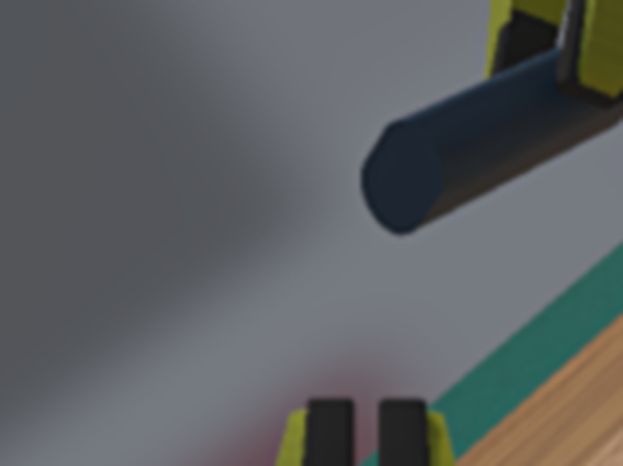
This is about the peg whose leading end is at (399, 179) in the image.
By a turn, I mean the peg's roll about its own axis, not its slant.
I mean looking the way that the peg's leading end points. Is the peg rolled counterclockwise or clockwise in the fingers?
clockwise
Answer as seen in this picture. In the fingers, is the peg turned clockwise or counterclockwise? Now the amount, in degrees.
14° counterclockwise
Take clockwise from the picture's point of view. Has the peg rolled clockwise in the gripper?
no
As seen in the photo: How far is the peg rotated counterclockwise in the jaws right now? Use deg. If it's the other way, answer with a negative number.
14
